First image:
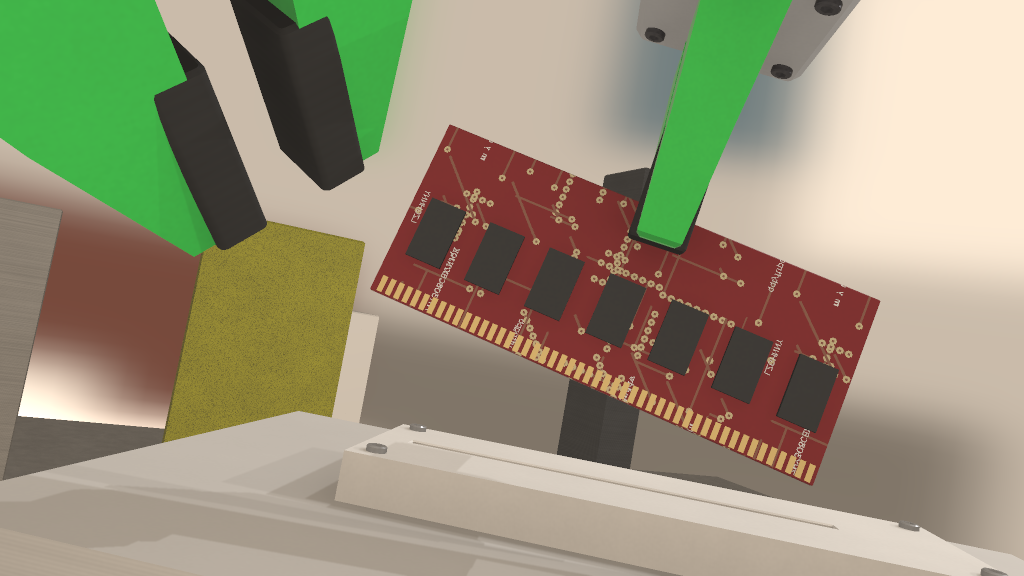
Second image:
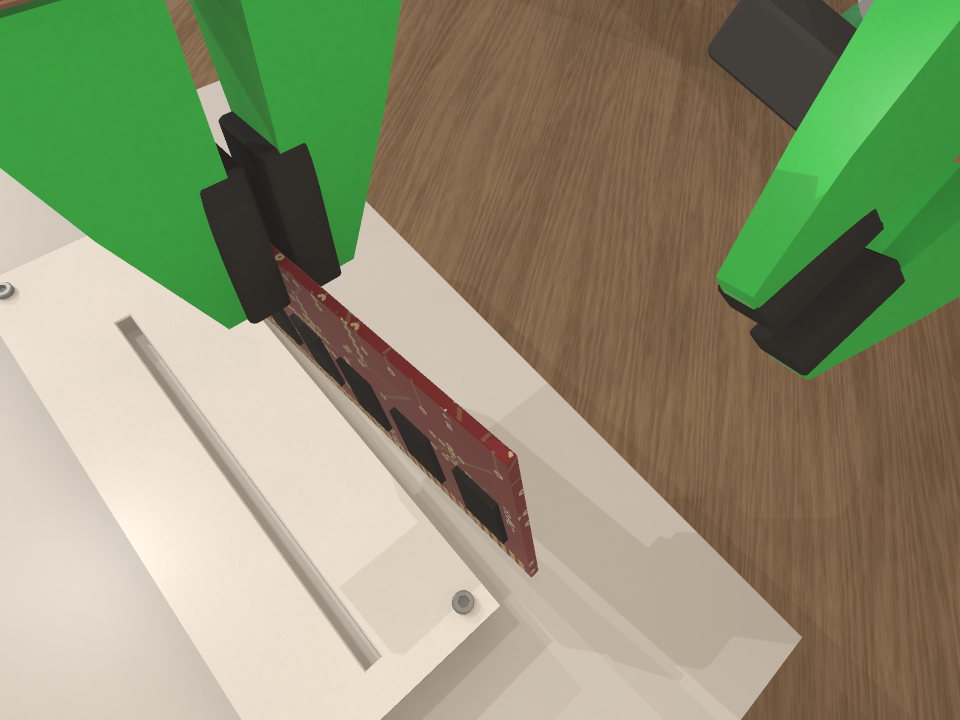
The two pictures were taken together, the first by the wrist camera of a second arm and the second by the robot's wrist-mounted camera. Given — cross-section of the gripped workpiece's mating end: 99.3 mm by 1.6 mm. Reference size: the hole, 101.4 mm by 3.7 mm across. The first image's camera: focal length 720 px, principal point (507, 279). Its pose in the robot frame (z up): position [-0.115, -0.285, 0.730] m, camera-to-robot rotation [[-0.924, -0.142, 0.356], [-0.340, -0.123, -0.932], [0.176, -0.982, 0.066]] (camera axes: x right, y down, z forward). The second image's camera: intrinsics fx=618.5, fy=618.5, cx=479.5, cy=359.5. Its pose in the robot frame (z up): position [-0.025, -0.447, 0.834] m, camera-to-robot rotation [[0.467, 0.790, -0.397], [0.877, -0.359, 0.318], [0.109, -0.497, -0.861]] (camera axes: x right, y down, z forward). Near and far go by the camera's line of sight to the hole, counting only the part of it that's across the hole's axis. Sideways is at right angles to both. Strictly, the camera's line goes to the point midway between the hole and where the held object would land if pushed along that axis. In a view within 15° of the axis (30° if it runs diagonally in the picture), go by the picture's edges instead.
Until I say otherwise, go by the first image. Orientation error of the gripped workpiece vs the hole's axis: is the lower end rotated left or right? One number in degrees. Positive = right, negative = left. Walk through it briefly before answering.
Lower end at (582, 384)
30 mm back along its center line: (637, 255)
If it were straight, that would be at (606, 243)
The difference has a component of 32.3 px right
At about 4.75 px/mm, that's 32.3 / 4.75 = 6.8 mm
Its top leans asin(6.8 / 30) = 13° that way, so its lower end points left
Final answer: -13

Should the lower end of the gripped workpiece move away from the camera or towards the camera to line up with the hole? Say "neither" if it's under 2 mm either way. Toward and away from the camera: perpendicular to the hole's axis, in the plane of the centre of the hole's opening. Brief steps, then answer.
The first image: lower end at (582, 384), hole at (615, 482)
The second image: lower end at (353, 397), hole at (233, 471)
Let g be the gap along the axis, d the offset away from the first image's camera, and s the offset to the right in the first image
s ≈ -10.8 mm
In the first image it looks 18.1 mm out along the axis: 0.98 g + 0.18 d + 0.01 s = 18.1
In the second image it looks 25.7 mm across the axis (right is positive): -1.0 d + 0.01 s = 25.7
Solving: g = 23.3 mm, d = -25.8 mm
Final answer: away

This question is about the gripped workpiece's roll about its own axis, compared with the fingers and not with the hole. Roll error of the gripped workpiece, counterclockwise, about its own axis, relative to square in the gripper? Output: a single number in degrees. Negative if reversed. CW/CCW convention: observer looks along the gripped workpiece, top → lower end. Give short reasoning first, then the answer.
Across its lower end, its midline runs from (381, 294) to (798, 480)
Square in the fingers, that would run from (382, 295) to (800, 480)
So it's rolled about 1° counterclockwise
Final answer: 1

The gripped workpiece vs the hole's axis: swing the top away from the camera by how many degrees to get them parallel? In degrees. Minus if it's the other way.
-7

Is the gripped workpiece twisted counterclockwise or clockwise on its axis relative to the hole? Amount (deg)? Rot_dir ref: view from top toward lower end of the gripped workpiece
counterclockwise, 2 degrees
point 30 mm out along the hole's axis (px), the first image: (635, 358)
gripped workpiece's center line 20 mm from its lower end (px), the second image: (319, 336)
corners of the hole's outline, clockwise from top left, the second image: (116, 324), (131, 317), (379, 653), (363, 667)
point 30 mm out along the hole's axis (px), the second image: (194, 414)
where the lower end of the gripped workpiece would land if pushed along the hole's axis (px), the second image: (360, 441)
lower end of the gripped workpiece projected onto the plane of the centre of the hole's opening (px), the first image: (563, 494)

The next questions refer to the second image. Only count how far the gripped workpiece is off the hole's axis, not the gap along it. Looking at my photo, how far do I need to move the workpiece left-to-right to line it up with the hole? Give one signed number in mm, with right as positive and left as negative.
-27.5 mm

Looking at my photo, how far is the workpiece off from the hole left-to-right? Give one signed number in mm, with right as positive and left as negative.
+27.5 mm
